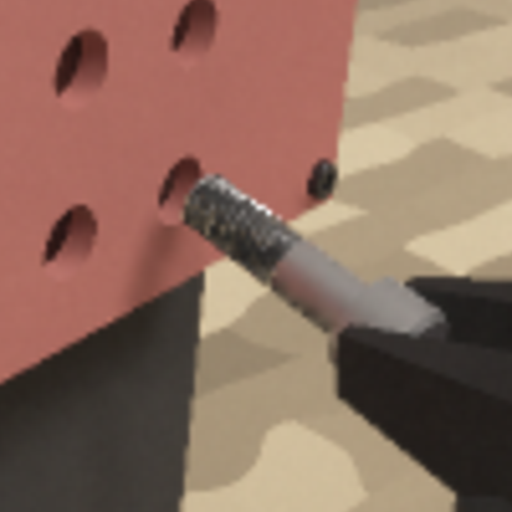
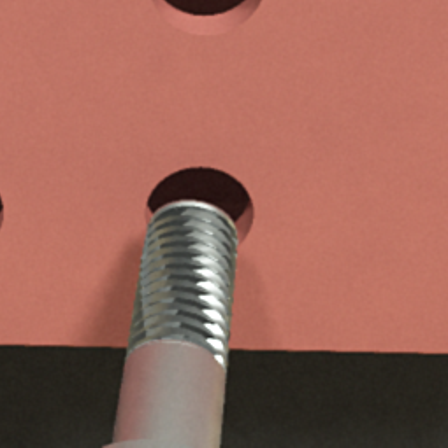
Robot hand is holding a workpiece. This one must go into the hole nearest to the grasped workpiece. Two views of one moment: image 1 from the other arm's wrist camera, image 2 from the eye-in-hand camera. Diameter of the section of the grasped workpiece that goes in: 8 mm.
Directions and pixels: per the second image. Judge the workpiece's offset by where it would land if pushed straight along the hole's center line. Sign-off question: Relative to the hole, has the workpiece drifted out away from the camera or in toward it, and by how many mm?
In toward the camera, 0.6 mm

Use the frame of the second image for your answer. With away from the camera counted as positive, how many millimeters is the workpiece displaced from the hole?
-0.6 mm

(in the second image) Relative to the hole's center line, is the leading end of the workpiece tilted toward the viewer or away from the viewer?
Toward

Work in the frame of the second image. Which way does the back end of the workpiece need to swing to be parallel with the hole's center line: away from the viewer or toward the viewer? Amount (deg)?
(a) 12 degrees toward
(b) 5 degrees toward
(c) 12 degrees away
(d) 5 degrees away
a

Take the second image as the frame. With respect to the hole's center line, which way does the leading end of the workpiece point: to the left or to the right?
Right

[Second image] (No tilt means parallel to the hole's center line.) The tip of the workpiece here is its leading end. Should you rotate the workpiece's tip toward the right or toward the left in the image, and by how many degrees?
Toward the left, 7°
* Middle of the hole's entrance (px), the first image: [180, 191]
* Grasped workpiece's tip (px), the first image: [201, 198]
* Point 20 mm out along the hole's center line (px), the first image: [312, 242]
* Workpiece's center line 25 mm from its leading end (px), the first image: [352, 312]
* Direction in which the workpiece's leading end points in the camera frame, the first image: [-0.64, -0.47, 0.60]
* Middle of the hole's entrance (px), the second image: [199, 214]
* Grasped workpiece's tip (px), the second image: [192, 231]
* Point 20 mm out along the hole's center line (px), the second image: [208, 351]
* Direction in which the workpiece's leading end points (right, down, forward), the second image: [0.14, -0.58, 0.80]
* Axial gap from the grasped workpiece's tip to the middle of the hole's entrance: 3.9 mm
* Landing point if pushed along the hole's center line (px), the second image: [191, 208]
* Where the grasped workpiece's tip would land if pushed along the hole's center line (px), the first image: [177, 188]
